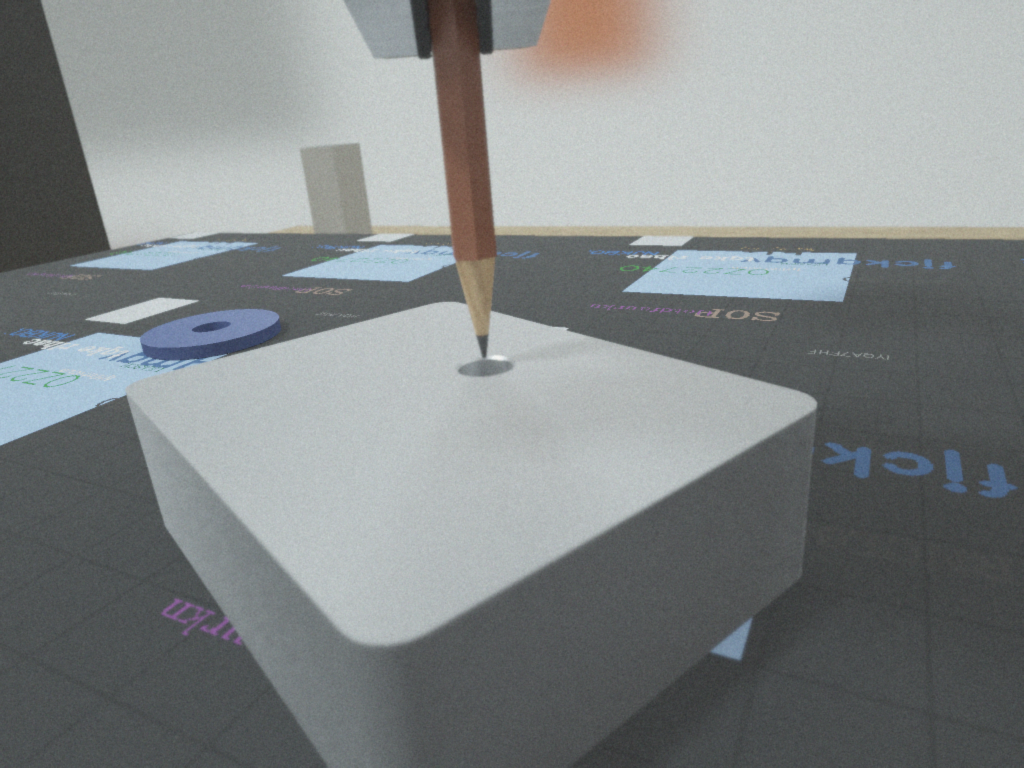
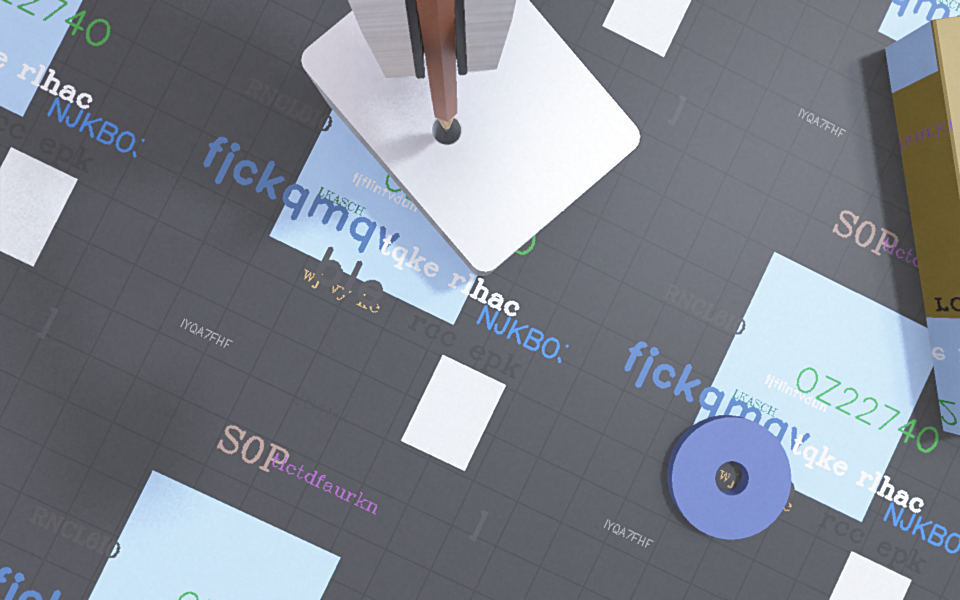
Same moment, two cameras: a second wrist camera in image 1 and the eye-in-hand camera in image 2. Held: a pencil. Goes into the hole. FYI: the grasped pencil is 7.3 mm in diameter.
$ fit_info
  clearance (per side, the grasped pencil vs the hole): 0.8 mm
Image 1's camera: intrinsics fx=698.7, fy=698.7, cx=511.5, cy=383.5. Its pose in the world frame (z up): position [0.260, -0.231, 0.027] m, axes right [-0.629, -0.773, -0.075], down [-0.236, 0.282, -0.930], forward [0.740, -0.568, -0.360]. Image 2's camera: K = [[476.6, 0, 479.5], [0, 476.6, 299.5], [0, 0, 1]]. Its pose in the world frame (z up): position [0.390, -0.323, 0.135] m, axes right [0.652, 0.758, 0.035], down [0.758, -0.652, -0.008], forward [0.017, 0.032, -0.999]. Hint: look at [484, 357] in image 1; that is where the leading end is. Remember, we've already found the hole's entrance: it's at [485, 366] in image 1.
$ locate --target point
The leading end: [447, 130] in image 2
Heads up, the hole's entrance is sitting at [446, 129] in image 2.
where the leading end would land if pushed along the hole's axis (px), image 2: [447, 132]
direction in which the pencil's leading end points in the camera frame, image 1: [0.07, 0.93, 0.36]
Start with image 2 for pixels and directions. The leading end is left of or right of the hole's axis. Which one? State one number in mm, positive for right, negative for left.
0.1
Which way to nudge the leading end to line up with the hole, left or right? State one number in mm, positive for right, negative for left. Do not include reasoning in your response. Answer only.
-0.1
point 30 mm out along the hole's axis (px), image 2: [442, 84]
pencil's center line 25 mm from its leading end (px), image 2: [443, 94]
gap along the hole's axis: 1.2 mm
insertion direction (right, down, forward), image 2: [-0.03, 0.01, 1.00]
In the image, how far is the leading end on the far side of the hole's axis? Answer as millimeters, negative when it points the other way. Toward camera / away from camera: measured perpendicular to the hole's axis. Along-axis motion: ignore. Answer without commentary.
-0.8
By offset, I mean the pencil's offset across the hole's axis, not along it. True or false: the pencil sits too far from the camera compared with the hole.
False
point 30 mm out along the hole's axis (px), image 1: [467, 170]
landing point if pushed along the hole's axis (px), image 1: [485, 364]
